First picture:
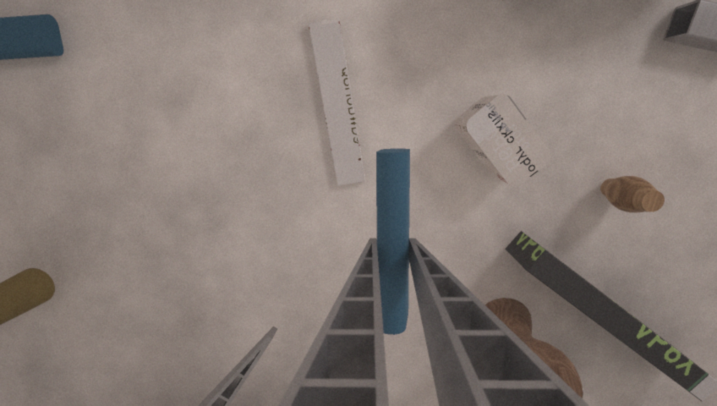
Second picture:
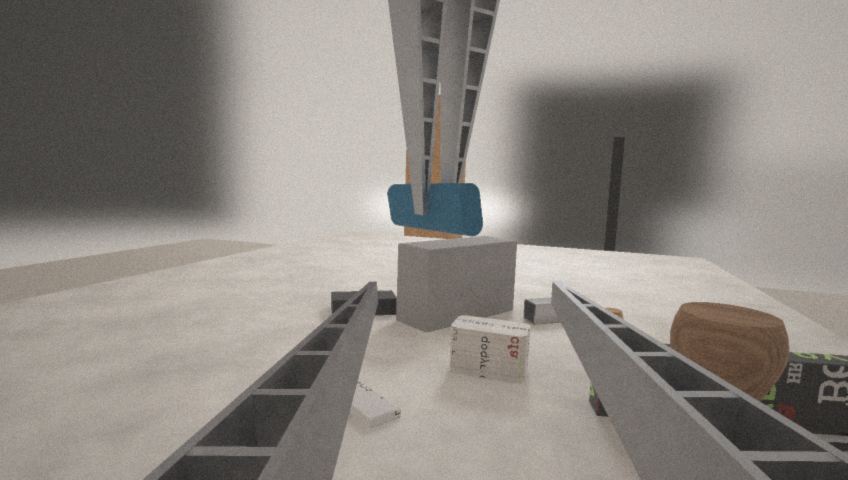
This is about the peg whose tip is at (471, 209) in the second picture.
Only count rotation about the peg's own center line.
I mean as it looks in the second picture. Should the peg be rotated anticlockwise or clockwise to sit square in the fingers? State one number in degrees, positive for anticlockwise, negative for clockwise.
-10.1
